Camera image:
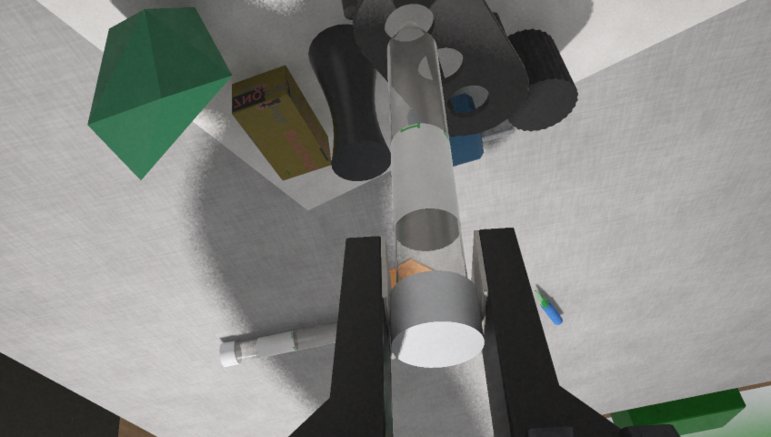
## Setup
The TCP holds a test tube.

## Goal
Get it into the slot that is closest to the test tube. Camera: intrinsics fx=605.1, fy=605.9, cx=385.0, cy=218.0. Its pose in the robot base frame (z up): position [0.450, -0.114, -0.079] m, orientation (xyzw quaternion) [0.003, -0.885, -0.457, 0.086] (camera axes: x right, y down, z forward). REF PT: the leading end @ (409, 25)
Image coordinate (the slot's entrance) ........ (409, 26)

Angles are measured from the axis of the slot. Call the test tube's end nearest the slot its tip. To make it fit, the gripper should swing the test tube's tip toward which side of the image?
Left
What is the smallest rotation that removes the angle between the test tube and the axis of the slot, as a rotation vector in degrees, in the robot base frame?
[-5, -8, 0]
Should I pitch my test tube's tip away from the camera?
No.
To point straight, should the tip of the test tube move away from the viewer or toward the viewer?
toward
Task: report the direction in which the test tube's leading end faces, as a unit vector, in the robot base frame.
[-0.13, 0.09, -0.99]
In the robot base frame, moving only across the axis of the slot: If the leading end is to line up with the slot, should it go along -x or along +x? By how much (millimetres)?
0 mm
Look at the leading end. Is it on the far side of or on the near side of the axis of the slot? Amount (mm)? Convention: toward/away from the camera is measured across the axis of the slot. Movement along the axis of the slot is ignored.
0 mm
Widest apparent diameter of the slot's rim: 51 px
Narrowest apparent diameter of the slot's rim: 41 px
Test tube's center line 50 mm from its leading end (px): (419, 135)
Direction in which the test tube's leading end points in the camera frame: [-0.02, -0.76, 0.65]
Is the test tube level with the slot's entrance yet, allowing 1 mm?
Yes
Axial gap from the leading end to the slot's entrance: 0 mm
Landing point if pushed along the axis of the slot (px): (409, 24)
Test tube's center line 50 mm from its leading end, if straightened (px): (442, 147)
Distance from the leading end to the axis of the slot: 0 mm
